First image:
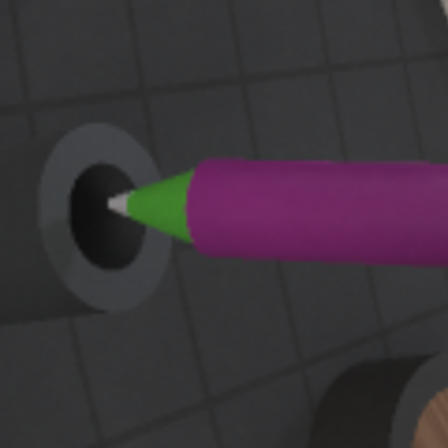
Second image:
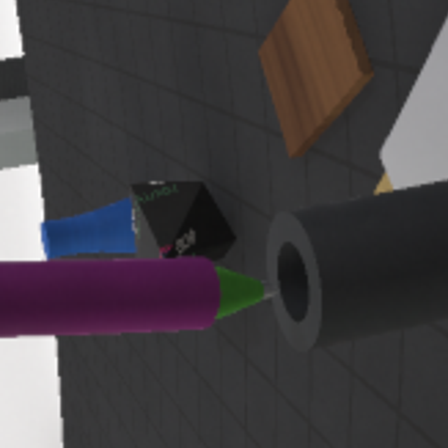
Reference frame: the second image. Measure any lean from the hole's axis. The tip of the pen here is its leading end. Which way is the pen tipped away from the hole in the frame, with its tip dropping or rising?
dropping
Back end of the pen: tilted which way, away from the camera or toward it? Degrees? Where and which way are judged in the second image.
Toward the camera, 14°
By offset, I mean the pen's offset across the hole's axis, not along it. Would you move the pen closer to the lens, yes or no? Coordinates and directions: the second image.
Yes
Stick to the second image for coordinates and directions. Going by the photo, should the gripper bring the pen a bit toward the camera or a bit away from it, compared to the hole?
A bit toward the camera, 1.5 mm.
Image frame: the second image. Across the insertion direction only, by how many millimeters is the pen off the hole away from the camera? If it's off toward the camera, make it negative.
+1.5 mm
